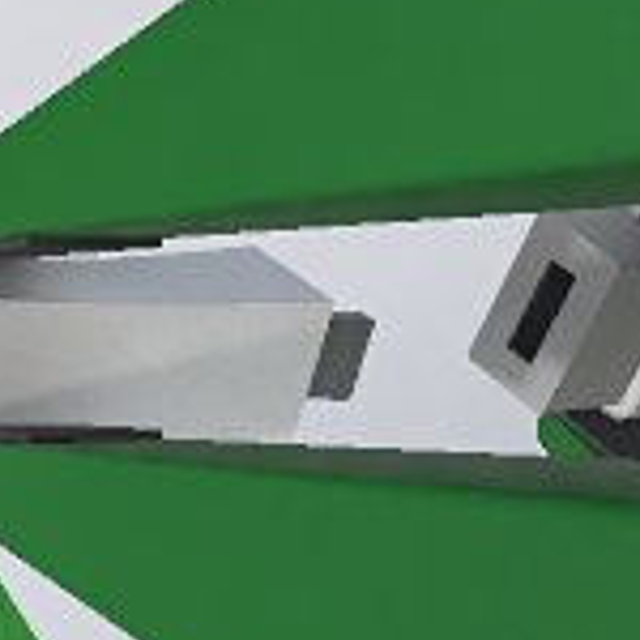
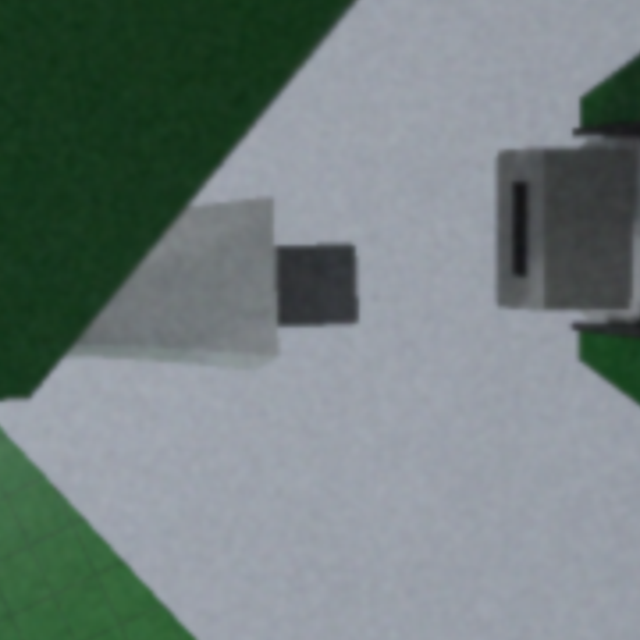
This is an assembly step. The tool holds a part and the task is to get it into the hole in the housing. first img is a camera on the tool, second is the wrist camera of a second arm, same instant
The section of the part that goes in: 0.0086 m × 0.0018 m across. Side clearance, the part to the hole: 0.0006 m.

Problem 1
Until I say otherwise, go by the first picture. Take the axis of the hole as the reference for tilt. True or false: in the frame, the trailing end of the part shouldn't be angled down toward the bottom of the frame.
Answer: False

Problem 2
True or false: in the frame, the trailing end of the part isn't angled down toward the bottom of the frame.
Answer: True

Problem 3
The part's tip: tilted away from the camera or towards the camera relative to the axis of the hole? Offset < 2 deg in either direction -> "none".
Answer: towards

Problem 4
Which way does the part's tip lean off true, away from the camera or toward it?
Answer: Toward

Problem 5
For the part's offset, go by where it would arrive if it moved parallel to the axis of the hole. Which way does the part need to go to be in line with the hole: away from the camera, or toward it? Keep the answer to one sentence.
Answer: It needs to go toward the camera.

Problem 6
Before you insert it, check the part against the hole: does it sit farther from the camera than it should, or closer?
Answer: Farther

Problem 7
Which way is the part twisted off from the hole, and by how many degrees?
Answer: Counterclockwise, 10.3°

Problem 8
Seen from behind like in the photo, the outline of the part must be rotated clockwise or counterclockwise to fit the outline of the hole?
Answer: clockwise
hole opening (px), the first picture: (540, 312)
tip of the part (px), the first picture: (358, 356)
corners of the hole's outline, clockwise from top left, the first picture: (551, 262), (573, 278), (529, 362), (508, 345)
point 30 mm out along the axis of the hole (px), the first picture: (312, 332)
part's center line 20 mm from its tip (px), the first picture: (178, 349)
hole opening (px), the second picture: (519, 229)
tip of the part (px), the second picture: (355, 284)
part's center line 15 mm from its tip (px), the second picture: (217, 286)
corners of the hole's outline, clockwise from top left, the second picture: (513, 184), (526, 184), (526, 274), (513, 273)
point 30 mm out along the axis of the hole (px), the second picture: (263, 229)
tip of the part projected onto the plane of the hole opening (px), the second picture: (504, 283)
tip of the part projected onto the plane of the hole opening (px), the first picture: (490, 344)

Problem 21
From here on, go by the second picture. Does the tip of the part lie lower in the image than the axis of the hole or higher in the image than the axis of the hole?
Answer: lower

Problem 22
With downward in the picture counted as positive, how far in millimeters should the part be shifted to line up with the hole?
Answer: -5.9 mm
